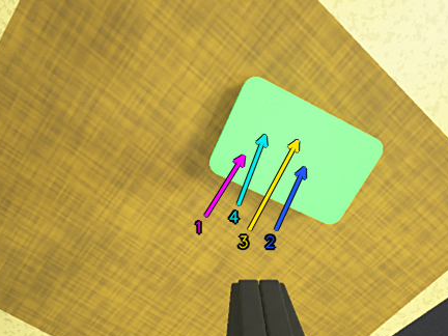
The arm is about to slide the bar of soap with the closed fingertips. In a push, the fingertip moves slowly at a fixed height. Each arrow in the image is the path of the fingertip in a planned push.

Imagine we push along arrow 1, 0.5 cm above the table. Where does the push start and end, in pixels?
From (206, 215) to (243, 156)

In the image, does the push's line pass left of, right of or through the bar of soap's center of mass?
Left of it

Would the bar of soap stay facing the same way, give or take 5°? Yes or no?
No
